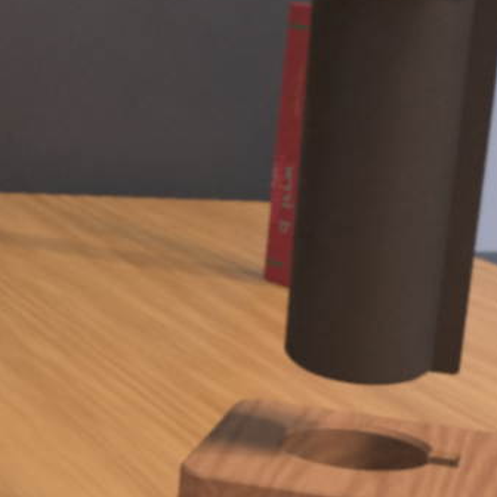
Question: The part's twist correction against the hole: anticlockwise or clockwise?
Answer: The twist correction is clockwise.
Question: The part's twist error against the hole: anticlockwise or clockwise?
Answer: The twist error is anticlockwise.
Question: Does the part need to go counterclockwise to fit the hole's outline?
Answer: No
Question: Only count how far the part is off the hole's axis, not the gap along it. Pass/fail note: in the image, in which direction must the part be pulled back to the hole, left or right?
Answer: Right
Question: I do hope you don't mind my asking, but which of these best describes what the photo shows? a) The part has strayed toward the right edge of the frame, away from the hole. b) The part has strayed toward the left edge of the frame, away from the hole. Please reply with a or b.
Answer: b
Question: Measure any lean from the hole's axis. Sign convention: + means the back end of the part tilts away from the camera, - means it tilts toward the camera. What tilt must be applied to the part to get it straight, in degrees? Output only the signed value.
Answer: +8
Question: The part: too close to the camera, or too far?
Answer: Too close
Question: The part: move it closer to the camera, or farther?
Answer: Farther
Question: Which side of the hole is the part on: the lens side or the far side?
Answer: the lens side
